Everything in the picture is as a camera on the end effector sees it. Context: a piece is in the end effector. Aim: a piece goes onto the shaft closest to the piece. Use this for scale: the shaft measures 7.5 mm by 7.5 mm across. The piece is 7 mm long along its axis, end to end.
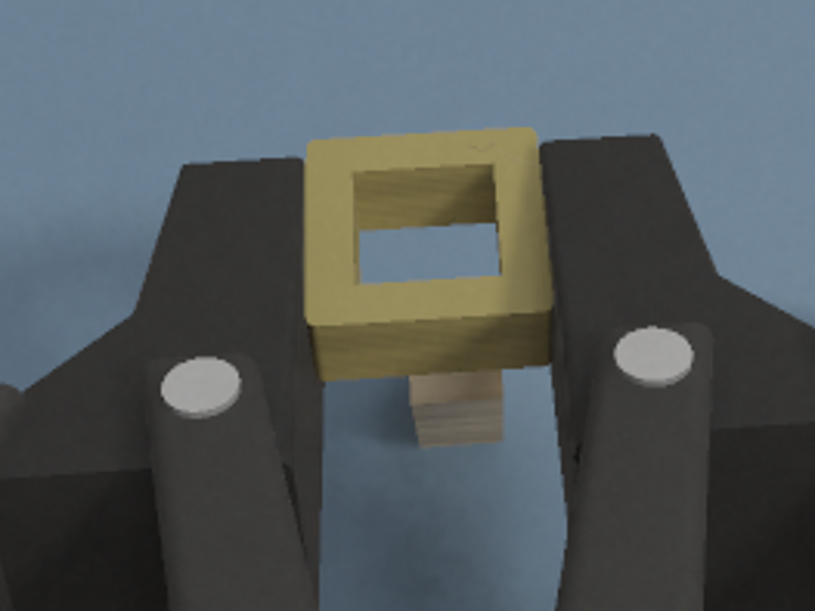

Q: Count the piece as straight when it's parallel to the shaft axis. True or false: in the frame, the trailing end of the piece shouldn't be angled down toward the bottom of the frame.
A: False
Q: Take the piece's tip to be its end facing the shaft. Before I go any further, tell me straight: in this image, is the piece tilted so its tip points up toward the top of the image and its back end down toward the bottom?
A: No
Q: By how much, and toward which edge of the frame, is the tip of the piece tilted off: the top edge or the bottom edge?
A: 21.7° toward the bottom edge
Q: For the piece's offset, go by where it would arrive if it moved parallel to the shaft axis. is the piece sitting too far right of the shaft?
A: no
